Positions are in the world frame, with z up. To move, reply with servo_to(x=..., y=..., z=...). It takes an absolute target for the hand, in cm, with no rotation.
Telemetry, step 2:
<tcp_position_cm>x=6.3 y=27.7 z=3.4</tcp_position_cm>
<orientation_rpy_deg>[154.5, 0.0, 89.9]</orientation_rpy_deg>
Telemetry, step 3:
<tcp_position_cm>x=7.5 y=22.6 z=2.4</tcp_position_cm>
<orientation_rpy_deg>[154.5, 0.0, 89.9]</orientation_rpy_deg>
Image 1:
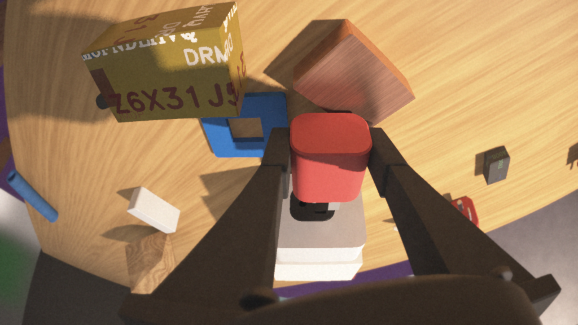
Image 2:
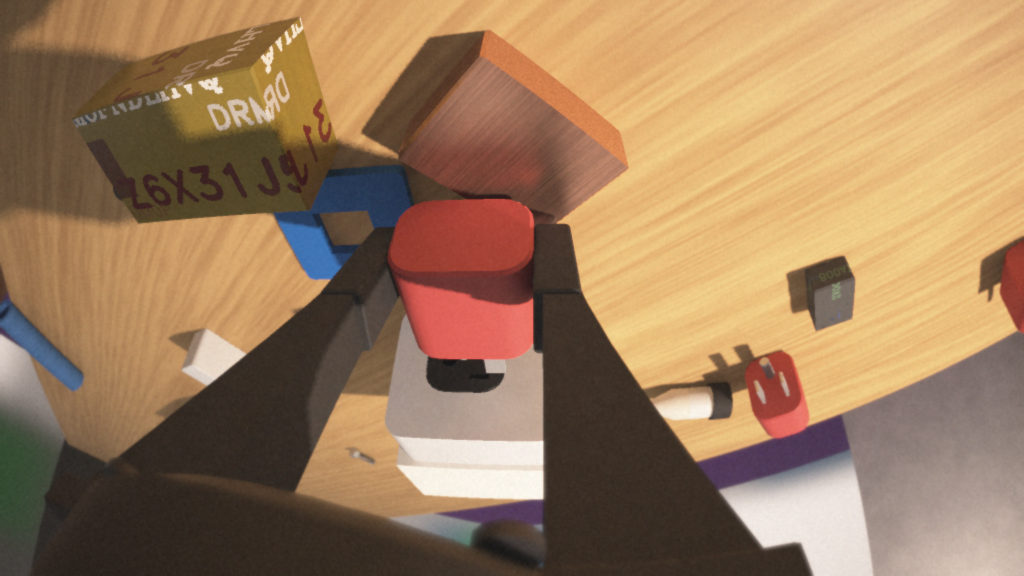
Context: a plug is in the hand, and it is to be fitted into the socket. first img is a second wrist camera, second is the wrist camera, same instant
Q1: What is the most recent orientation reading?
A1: [154.5, 0.0, 89.9]

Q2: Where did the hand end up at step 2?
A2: x=6.3 y=27.7 z=3.4
